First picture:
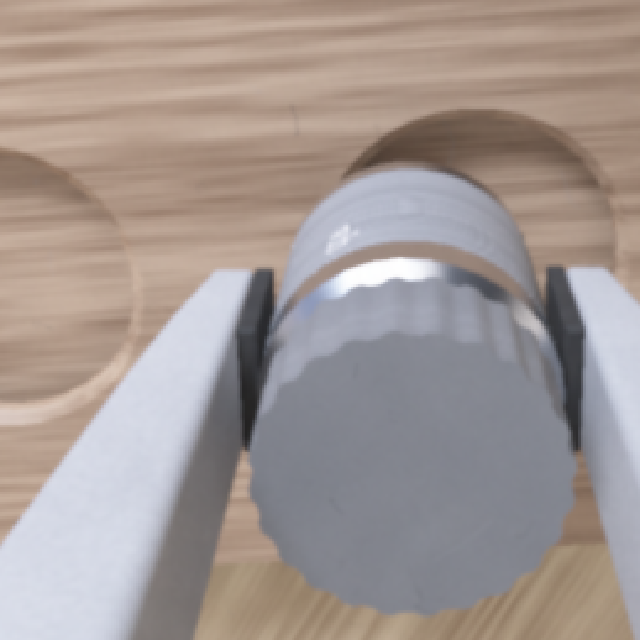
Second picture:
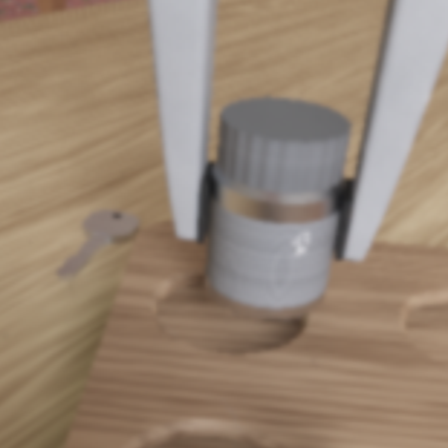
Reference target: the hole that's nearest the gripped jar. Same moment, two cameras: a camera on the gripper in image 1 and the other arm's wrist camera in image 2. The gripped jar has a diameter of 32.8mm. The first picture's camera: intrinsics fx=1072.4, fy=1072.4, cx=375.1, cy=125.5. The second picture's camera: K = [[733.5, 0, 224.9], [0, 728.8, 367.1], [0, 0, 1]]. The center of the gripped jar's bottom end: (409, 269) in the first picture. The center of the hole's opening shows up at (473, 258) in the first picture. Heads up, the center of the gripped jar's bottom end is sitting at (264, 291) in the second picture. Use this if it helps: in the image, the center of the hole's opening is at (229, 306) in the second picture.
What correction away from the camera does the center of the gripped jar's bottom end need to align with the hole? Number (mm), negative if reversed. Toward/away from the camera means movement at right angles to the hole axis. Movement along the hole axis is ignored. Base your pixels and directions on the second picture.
2
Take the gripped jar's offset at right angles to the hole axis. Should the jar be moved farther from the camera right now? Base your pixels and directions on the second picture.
Yes
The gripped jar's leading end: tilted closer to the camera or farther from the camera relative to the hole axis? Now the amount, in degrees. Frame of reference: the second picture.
0°
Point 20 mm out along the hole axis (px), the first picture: (483, 322)
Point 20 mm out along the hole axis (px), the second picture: (235, 244)
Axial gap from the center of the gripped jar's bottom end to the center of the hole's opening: 7 mm
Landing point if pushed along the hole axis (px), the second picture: (261, 314)
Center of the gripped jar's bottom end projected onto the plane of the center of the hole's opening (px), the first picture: (409, 248)
